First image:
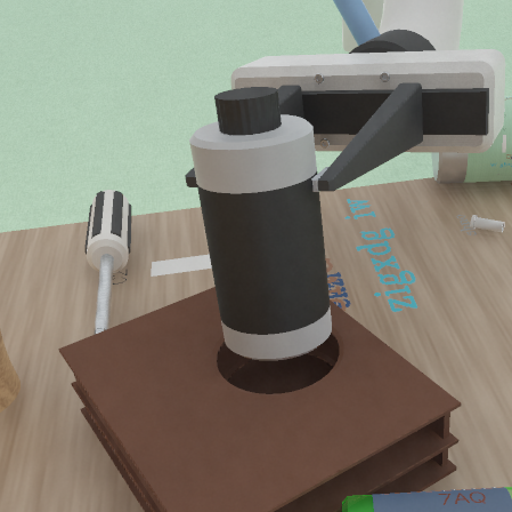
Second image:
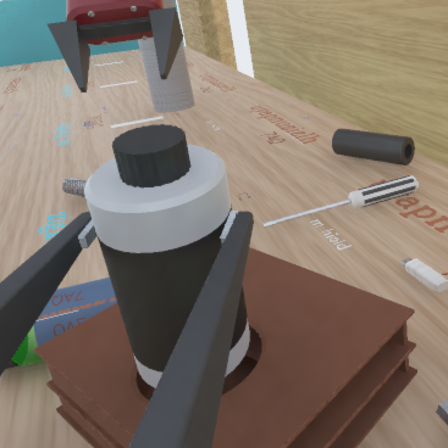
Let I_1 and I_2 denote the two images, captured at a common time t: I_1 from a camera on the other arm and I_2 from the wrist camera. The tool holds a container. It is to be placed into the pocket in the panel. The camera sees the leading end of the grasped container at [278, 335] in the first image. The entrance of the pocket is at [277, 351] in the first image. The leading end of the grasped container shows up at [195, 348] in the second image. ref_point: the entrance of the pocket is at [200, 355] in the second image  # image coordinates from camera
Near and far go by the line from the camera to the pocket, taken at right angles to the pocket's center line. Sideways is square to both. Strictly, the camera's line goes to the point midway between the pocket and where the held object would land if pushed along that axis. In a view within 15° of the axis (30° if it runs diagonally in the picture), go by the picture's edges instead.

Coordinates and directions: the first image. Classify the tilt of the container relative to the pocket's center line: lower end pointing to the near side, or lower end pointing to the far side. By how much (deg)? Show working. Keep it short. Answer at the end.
If it were straight, the container would be seen about 53° from end-on
It's seen about 62° from end-on
Its top leans 62 - 53 = 9° to the far side, so its lower end points to the near side
So: 9 degrees to the near side
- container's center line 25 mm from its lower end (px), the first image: [271, 280]
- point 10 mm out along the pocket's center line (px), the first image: [275, 332]
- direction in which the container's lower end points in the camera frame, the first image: [0.08, 0.87, 0.49]
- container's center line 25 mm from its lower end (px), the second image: [185, 303]
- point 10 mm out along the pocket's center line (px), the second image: [196, 336]
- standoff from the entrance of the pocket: 6.2 mm
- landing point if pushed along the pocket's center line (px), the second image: [198, 360]
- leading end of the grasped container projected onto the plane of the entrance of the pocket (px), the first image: [280, 347]
